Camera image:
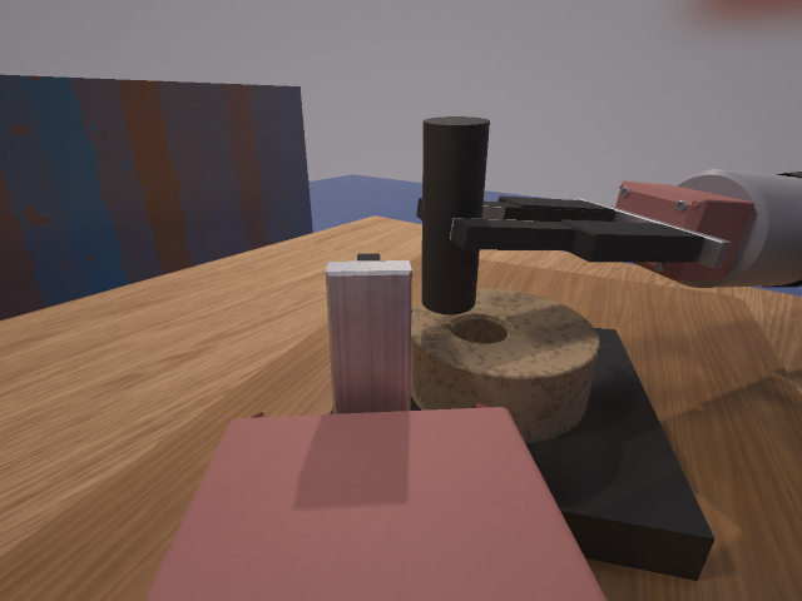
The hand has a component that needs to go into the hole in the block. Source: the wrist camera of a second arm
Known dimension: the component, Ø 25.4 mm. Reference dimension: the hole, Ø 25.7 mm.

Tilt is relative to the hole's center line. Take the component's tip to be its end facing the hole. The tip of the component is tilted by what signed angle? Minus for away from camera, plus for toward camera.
-5°
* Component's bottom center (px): (448, 300)
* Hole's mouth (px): (480, 327)
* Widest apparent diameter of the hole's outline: 55 px
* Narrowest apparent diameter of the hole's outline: 25 px
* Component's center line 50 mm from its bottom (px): (452, 196)
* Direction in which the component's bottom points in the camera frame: [0.01, 0.88, 0.48]
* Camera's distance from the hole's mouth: 20.8 cm
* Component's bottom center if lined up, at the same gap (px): (481, 304)
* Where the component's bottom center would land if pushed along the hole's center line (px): (447, 323)
